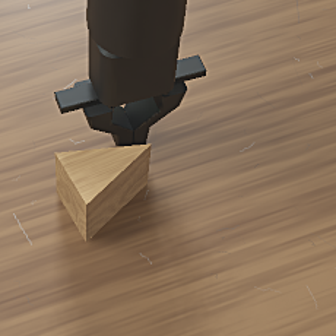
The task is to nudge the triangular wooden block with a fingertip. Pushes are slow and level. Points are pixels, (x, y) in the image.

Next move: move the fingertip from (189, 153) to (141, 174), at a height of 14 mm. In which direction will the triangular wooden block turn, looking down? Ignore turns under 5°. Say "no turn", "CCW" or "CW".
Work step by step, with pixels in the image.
In the image, it goes mostly left.
The center of mass is at (97, 186). Projected to the push's height, it's at (97, 193).
The push's line passes through the center of mass.
Pushing left, through the center of mass, slides it with almost no turn.
Answer: no turn
